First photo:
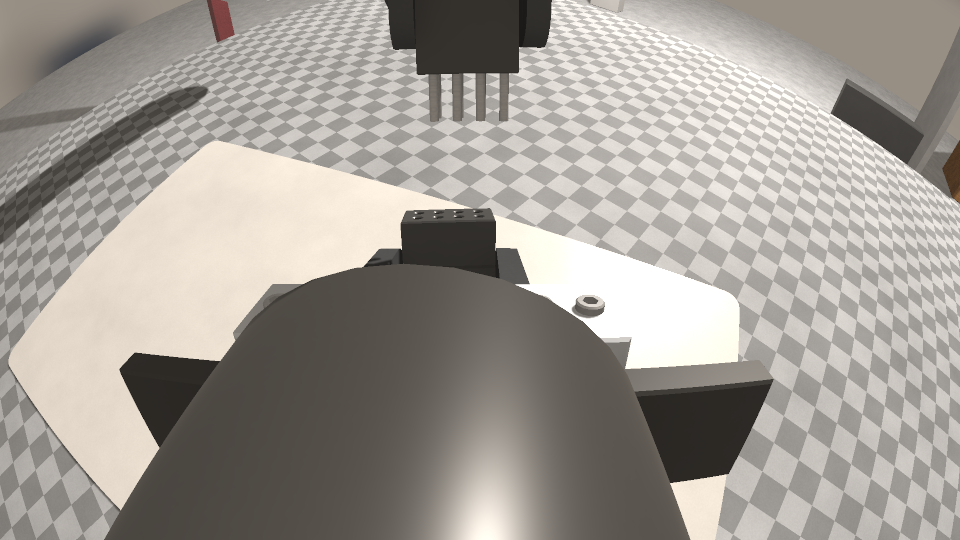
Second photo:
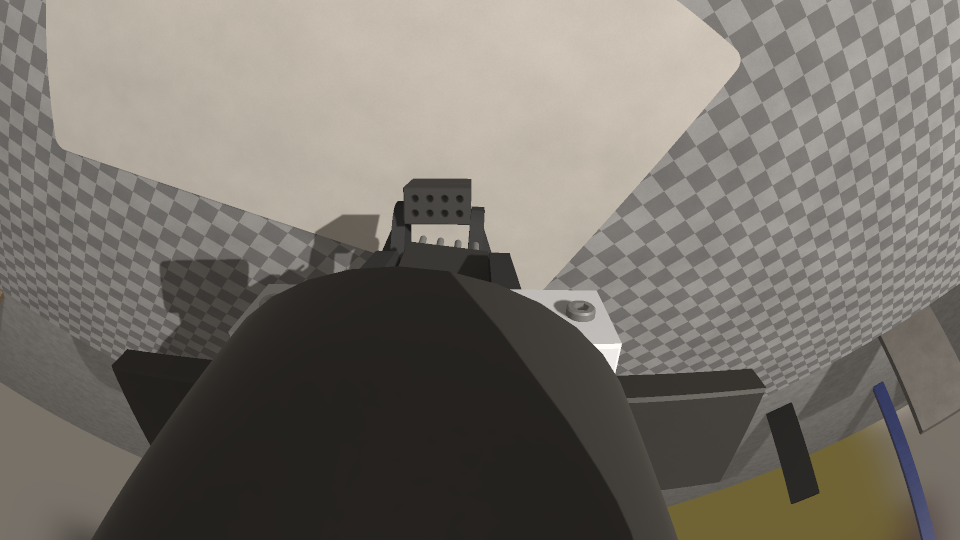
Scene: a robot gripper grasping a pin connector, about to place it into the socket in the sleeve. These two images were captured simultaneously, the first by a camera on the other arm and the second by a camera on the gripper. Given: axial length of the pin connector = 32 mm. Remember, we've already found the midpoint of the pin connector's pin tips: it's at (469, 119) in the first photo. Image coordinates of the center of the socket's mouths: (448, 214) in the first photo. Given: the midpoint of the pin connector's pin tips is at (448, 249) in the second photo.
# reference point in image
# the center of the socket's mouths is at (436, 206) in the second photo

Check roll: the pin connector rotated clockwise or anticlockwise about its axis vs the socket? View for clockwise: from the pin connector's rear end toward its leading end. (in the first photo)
Clockwise

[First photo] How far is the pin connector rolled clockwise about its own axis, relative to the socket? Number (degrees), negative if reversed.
7

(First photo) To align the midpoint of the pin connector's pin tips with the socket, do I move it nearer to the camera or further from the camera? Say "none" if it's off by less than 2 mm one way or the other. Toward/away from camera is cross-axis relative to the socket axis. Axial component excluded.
Further

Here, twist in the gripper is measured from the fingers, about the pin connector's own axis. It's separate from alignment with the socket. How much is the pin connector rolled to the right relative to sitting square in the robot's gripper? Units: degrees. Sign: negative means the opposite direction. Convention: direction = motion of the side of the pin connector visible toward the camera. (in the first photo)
-7

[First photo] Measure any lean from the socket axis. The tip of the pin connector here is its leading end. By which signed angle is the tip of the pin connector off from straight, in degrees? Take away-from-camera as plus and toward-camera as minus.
+6°

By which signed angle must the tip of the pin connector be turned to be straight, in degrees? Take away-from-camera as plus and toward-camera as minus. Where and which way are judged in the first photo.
-6°

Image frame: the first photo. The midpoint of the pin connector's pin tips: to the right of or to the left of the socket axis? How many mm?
Right, 5.5 mm

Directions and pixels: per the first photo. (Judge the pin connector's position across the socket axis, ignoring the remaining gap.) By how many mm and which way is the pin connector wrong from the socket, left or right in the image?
5.5 mm right

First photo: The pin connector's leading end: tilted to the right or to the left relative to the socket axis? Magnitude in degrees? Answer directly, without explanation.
0°
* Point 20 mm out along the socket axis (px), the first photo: (446, 135)
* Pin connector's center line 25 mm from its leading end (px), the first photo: (468, 9)
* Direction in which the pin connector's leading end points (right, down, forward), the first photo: [0.01, 0.88, 0.47]
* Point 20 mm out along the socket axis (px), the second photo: (431, 218)
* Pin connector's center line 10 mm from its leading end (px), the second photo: (446, 263)
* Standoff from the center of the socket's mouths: 24.2 mm
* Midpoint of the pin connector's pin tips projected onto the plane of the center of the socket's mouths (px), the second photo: (452, 230)
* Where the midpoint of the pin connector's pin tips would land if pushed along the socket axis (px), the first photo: (470, 222)
